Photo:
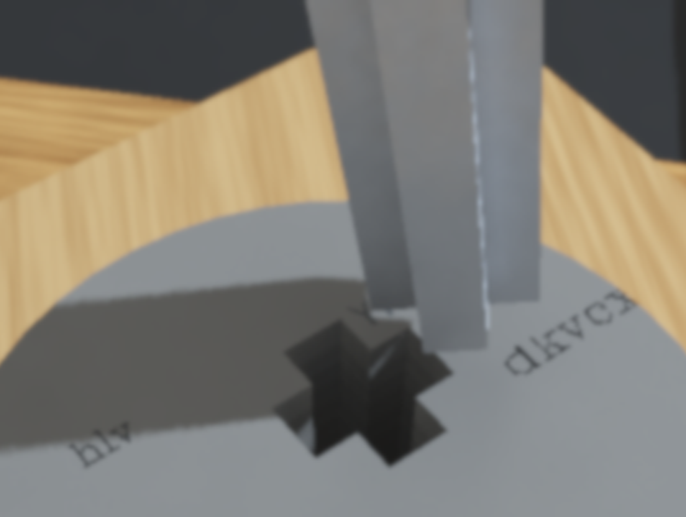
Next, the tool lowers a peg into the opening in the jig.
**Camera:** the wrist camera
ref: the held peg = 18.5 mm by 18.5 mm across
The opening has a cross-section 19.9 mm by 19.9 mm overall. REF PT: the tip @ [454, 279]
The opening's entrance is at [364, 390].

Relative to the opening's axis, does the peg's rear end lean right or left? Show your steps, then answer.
Tip at [454, 279]
30 mm back along its center line: [434, 71]
If it were straight, that would be at [487, 41]
The difference has a component of 50.2 px left
At about 11.36 px/mm, that's 50.2 / 11.36 = 4.4 mm
Its rear end leans asin(4.4 / 30) = 8° that way, so its tip points right
Answer: Left
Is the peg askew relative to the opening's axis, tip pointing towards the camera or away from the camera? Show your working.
If it were straight, the peg would be seen about 43° from end-on
It's seen about 36° from end-on
Its rear end leans 43 - 36 = 7° towards the camera, so its tip points away from the camera
Answer: Away
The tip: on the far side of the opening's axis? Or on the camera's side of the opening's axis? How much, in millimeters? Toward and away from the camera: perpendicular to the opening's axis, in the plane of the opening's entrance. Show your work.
Tip at [454, 279], opening at [364, 390]
Gap along the axis ≈ 8.8 mm
Pushed straight in, it lands at [447, 332]
Its miss has a component of 66.0 px away from the camera
Scale that way ≈ 6.88 px/mm
Offset = 66.0 / 6.88 = 9.6 mm
Answer: Far side, 9.6 mm
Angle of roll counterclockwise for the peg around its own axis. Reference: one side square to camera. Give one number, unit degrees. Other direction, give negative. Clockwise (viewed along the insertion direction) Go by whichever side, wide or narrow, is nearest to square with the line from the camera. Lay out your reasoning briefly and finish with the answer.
Across its tip, its midline runs from [372, 284] to [539, 274]
Square to the camera, that would run from [372, 289] to [538, 269]
So it's rolled about 4° clockwise
Answer: -4
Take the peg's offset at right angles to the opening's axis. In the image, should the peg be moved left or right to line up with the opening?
Left
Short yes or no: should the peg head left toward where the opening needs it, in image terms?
Yes
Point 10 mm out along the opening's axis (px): [366, 332]
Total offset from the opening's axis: 13.1 mm
